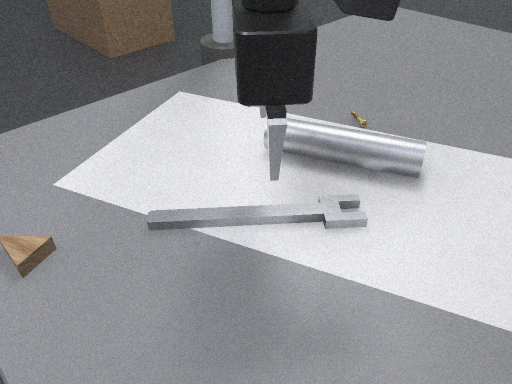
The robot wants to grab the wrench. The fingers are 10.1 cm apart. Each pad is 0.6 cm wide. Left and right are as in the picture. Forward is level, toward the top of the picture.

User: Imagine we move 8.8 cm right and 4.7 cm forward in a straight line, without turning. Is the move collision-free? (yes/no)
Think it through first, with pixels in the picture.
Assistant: Path of the gripper's tip: (268, 144) to (357, 118)
Height above the table: 8.5 cm to 8.5 cm
Nothing is in the way.
Answer: yes
